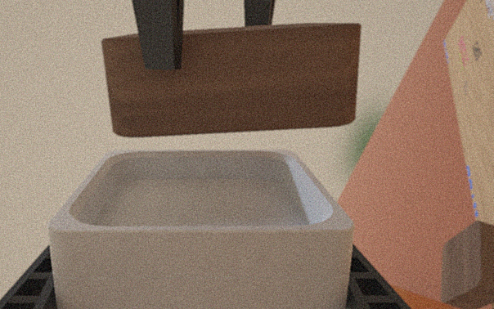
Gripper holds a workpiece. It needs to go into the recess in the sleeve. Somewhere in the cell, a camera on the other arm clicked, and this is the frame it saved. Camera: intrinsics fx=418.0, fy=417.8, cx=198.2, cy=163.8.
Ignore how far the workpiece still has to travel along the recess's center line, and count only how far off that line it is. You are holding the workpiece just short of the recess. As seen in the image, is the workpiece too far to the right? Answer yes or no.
Yes

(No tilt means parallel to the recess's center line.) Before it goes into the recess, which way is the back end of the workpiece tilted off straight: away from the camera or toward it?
The back end is tilted 2.1° toward the camera.

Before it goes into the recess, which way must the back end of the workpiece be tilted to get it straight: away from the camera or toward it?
The back end must be tilted 2.1° away from the camera.

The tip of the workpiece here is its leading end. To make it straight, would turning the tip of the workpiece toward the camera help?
Yes

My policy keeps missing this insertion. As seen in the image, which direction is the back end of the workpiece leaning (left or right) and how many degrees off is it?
Left, 3.0 degrees

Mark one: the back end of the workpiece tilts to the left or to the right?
left

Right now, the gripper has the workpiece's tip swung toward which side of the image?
Right
